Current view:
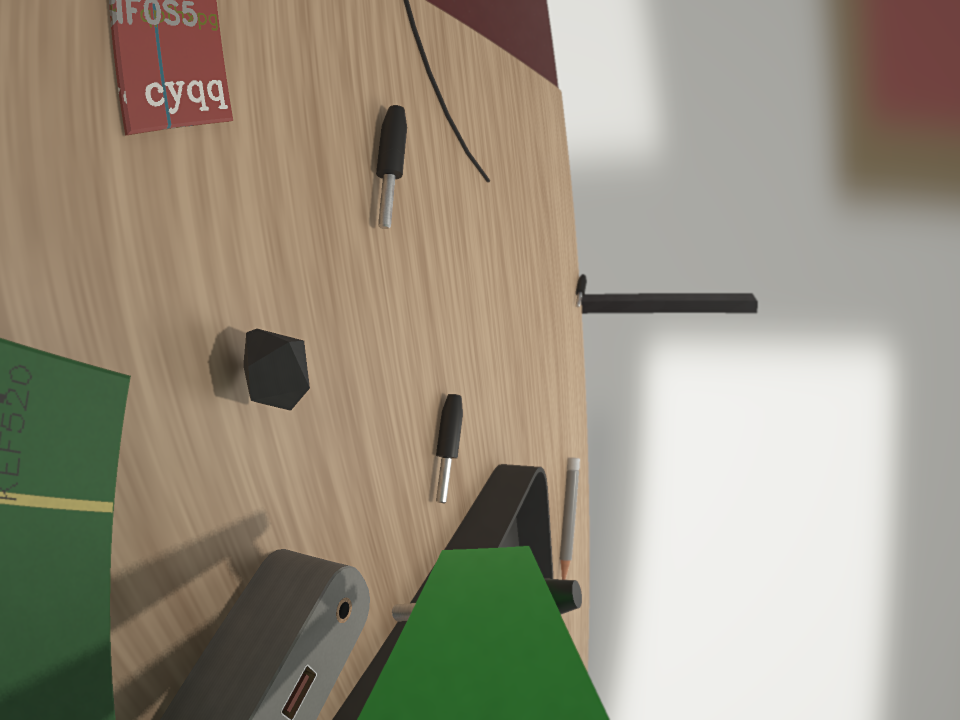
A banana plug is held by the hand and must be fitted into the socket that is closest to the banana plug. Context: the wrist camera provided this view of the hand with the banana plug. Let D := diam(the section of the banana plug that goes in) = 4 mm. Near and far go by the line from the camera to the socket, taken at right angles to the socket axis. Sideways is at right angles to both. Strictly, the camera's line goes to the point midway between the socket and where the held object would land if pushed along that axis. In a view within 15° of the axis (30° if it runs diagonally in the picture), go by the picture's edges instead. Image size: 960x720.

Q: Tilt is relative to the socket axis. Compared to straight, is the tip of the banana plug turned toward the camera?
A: No
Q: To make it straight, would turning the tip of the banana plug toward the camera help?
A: Yes
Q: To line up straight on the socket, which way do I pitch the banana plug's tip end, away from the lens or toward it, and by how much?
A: Toward the lens, 11.5°
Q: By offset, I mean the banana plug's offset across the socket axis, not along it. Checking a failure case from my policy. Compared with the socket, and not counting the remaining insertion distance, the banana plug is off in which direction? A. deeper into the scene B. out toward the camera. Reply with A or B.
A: A
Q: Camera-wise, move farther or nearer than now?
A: Nearer
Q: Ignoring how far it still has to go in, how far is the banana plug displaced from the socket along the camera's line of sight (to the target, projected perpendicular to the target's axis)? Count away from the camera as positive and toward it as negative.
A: +2 mm
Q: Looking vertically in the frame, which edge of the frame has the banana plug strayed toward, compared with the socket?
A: The top edge
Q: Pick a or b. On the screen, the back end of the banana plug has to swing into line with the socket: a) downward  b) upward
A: a
